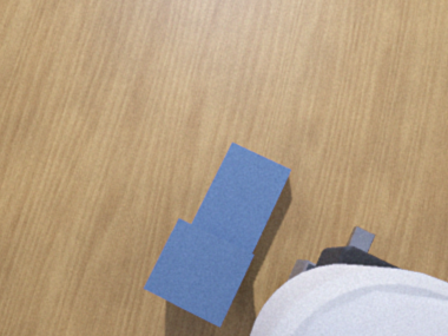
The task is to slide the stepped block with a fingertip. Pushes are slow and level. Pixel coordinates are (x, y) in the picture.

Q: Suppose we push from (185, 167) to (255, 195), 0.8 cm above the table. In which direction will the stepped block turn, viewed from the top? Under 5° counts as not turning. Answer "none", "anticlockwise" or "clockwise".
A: clockwise
